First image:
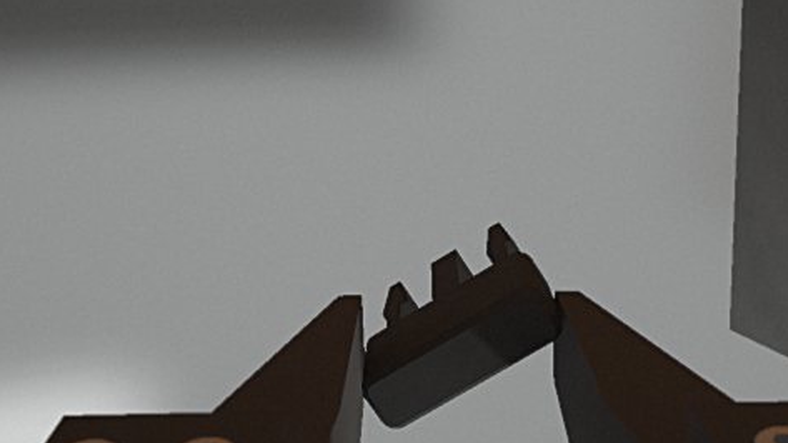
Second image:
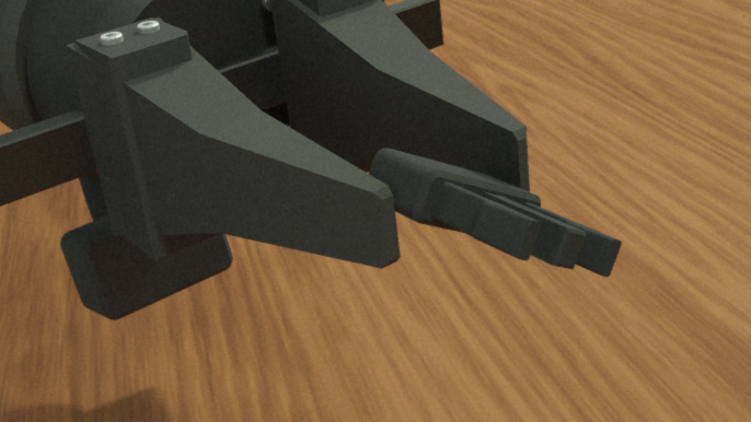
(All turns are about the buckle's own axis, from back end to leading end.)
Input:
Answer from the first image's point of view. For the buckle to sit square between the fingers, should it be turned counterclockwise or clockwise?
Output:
Clockwise
